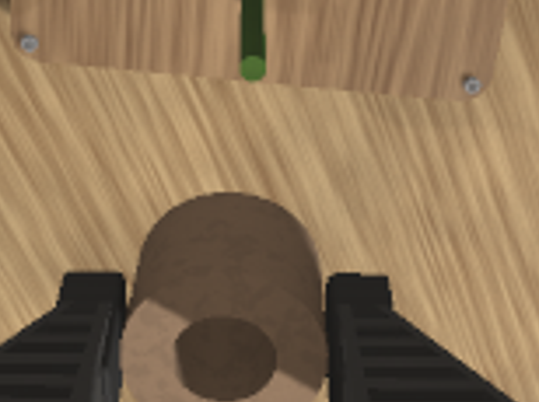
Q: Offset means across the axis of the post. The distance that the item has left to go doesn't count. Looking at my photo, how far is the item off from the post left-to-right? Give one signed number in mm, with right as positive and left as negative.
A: -3.7 mm
